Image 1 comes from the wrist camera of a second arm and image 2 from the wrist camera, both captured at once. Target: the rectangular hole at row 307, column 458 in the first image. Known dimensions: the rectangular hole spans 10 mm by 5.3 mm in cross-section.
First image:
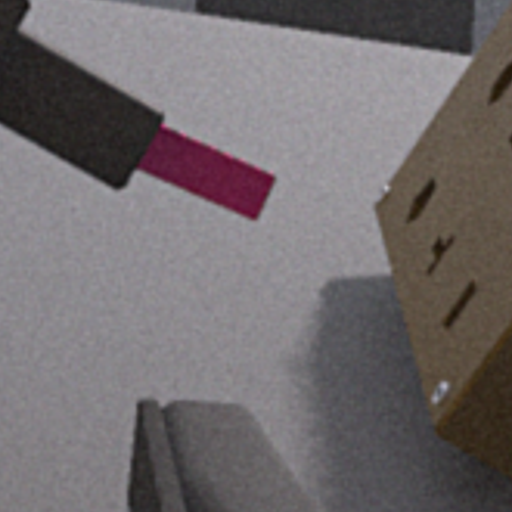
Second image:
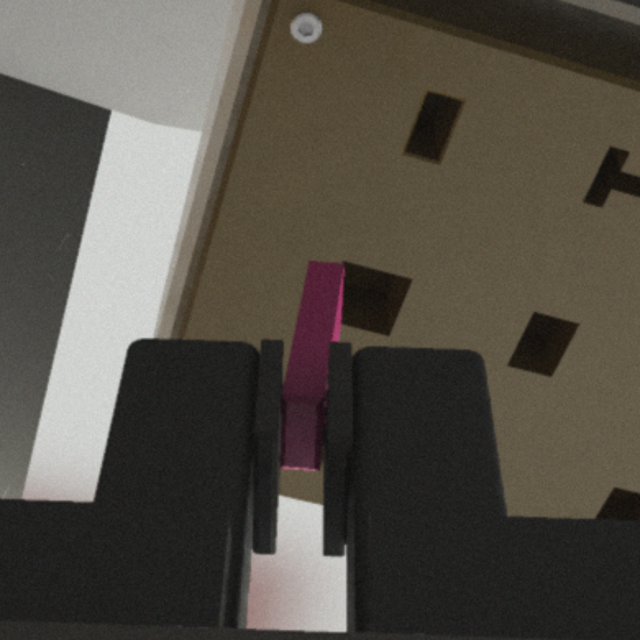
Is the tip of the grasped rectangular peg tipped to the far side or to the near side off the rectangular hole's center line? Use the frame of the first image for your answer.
Far side

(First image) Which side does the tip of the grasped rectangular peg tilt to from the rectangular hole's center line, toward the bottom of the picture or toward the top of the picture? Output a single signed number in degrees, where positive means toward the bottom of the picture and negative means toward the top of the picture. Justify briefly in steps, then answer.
Tip at (265, 198)
20 mm back along its center line: (162, 152)
If it were straight, that would be at (166, 141)
The difference has a component of 11.8 px toward the bottom of the picture
At about 5.85 px/mm, that's 11.8 / 5.85 = 2.0 mm
Its back end leans asin(2.0 / 20) = 6° that way, so its tip points toward the top of the picture
Answer: -6

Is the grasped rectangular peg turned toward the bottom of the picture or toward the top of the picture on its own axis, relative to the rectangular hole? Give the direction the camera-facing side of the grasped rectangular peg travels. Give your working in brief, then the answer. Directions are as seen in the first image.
Across its tip, its midline runs from (256, 218) to (274, 178)
Matched to the rectangular hole, that would run from (255, 216) to (275, 179)
So it's rolled about 15° toward the top of the picture
Answer: Up

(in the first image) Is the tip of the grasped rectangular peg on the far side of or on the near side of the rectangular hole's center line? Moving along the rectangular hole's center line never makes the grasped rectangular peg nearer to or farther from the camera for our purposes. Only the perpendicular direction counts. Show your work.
The first image: tip at (265, 198), rectangular hole at (458, 307)
The second image: tip at (325, 293), rectangular hole at (433, 127)
Let g be the gap along the axis, d the offset away from the first image's camera, and s the offset downward in the first image
s ≈ 0.5 mm
In the first image it looks 38.0 mm out along the axis: 0.95 g + 0.31 d = 38.0
In the second image it looks -15.0 mm across the axis (right is positive): 0.98 d + 0.2 s = -15.0
Solving: g = 45.0 mm, d = -15.4 mm
Answer: Near side

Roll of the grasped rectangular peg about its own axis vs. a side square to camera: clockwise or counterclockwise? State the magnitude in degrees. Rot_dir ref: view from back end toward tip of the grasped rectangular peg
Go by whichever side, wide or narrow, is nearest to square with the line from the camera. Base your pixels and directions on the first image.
Unclear from this view: somewhere between 26° clockwise and 3° counterclockwise. A closer look or another angle would help.
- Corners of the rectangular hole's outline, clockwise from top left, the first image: (471, 280), (476, 290), (445, 333), (441, 322)
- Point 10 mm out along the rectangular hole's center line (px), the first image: (413, 281)
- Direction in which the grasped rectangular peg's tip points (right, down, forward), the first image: [0.90, 0.38, 0.23]
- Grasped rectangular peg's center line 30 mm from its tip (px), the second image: (300, 435)
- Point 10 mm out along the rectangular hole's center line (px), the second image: (437, 160)
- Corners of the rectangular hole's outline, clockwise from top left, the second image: (427, 92), (462, 102), (438, 162), (404, 152)
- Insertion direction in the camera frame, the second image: [0.02, -0.64, 0.77]
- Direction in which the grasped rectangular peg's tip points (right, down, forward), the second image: [0.09, -0.56, 0.83]
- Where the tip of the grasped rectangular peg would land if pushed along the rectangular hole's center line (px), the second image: (328, 121)
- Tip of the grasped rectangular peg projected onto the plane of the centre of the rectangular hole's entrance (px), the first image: (481, 323)

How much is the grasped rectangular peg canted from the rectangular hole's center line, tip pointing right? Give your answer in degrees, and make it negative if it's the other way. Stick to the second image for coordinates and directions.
+4

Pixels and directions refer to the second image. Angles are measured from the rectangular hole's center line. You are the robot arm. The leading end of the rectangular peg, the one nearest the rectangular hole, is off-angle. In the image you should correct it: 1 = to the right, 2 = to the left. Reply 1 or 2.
2
